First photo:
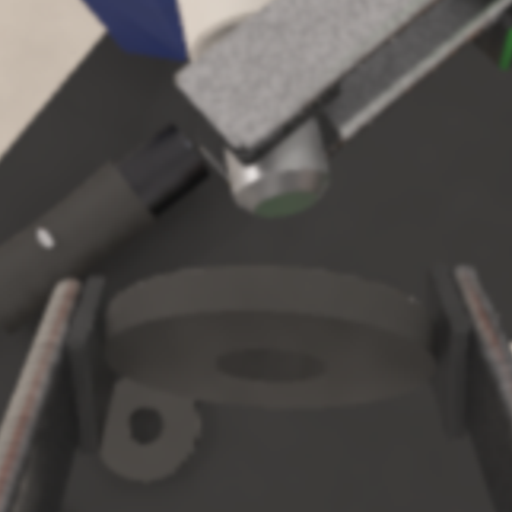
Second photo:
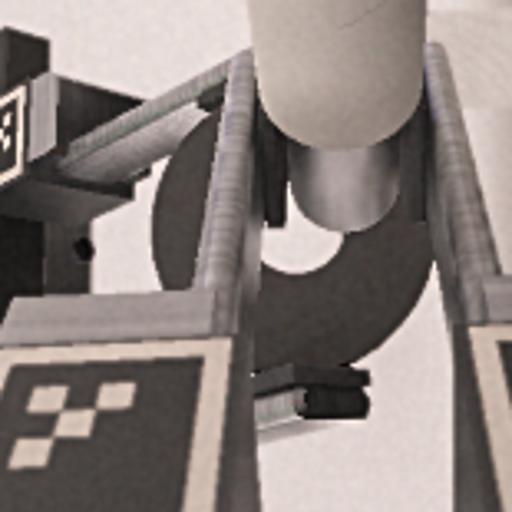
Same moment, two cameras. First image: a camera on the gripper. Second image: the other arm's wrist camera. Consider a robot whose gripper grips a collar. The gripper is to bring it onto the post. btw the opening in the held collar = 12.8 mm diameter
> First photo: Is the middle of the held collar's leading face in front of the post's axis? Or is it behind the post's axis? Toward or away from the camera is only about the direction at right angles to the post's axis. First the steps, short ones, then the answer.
The first photo: leading end at (272, 325), post at (286, 204)
The second photo: leading end at (296, 221), post at (344, 190)
Let g be the gap along the axis, d the offset away from the first photo's camera, and s the offset to the right in the first photo
s ≈ -4.7 mm
In the first photo it looks 13.0 mm out along the axis: 0.94 g + 0.34 d + 0.01 s = 13.0
In the second photo it looks -6.4 mm across the axis (right is positive): 1.0 d + 0.01 s = -6.4
Solving: g = 16.2 mm, d = -6.4 mm
So: In front
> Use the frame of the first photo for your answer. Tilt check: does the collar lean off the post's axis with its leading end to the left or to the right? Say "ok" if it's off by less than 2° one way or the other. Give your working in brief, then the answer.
Leading end at (272, 325)
10 mm back along its center line: (267, 413)
If it were straight, that would be at (291, 413)
The difference has a component of 22.5 px to the left
At about 9.16 px/mm, that's 22.5 / 9.16 = 2.5 mm
Its tail end leans asin(2.5 / 10) = 14° that way, so its leading end points to the right
So: Right
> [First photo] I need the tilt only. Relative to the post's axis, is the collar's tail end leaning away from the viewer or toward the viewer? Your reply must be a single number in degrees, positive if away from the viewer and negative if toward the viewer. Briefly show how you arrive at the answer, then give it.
If it were straight, the collar would be seen about 77° from end-on
It's seen about 72° from end-on
Its tail end leans 77 - 72 = 5° toward the viewer, so its leading end points away from the viewer
So: -5
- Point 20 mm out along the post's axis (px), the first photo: (321, 360)
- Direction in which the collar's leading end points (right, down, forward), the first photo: [0.03, -0.91, 0.42]
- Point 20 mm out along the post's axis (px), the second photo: (347, 266)
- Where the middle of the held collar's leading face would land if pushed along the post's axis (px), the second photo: (288, 157)
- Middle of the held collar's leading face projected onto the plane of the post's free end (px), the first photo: (244, 194)
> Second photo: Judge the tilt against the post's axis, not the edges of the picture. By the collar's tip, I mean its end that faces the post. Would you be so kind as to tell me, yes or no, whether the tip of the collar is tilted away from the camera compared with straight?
No
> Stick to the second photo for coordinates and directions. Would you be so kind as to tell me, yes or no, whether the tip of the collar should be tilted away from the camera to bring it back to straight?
Yes
